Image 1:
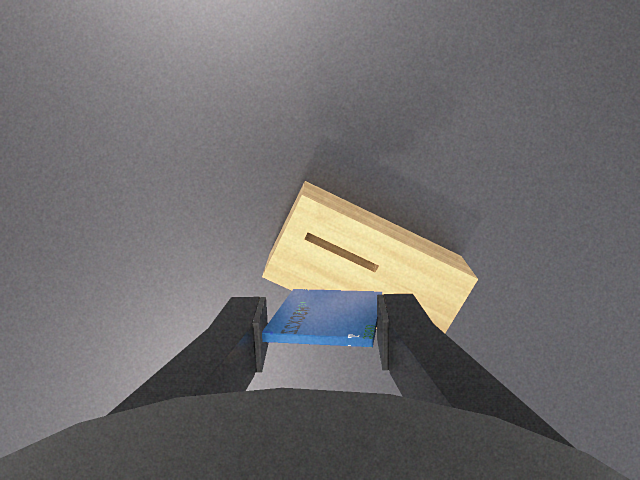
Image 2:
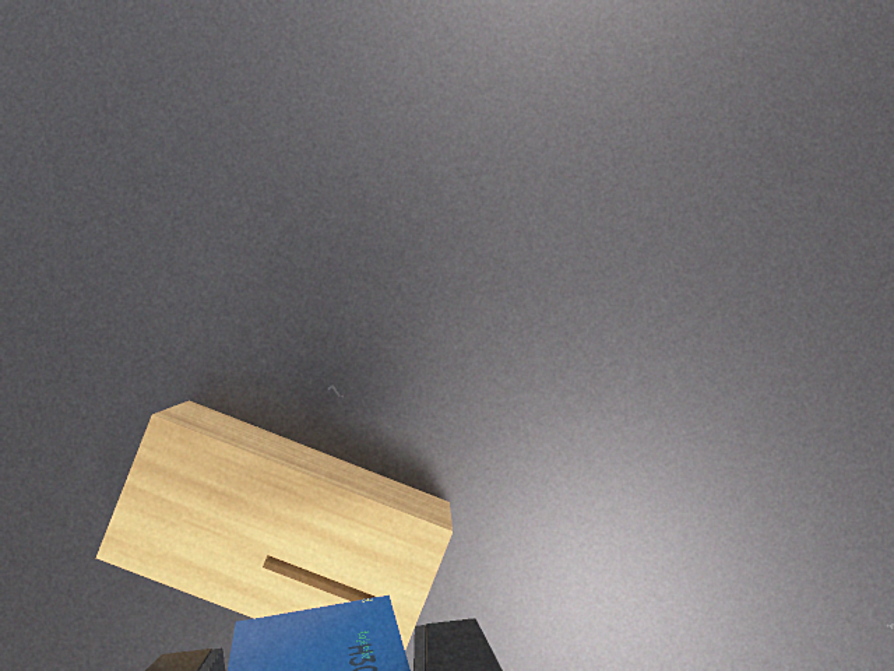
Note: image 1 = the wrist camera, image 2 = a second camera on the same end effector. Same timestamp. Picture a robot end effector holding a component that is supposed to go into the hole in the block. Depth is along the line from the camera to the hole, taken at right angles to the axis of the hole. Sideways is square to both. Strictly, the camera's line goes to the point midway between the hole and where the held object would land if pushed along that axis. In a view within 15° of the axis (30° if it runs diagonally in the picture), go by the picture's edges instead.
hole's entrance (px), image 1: (341, 252)
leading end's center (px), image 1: (337, 293)
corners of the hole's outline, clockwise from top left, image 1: (307, 232), (379, 265), (375, 272), (303, 239)
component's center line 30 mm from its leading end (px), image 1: (317, 336)
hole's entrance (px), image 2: (325, 584)
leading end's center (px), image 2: (314, 613)
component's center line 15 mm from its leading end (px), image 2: (317, 661)
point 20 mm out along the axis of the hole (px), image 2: (309, 627)
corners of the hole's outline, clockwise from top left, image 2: (267, 554), (388, 601), (383, 613), (262, 567)
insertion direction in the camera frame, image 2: [-0.03, -0.03, 1.00]
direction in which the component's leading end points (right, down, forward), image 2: [-0.19, -0.09, 0.98]
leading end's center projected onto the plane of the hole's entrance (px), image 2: (332, 564)
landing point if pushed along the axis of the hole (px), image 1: (336, 264)
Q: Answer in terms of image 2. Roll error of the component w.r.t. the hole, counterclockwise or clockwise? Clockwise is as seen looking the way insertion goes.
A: counterclockwise
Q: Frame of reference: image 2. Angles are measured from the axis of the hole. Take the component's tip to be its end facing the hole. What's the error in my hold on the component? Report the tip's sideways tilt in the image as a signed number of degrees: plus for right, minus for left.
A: -10°
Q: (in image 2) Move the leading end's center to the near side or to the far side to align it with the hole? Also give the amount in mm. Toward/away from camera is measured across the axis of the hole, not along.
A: far side, 4.1 mm
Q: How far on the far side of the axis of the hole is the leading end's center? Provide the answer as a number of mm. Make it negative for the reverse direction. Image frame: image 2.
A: -4.1
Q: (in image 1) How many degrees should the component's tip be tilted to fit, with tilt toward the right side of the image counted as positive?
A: -9°
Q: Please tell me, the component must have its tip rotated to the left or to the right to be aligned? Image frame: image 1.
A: To the left.
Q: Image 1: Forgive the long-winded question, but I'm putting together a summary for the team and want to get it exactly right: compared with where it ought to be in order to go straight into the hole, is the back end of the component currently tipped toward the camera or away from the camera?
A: Toward
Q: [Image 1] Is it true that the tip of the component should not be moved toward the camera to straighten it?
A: No
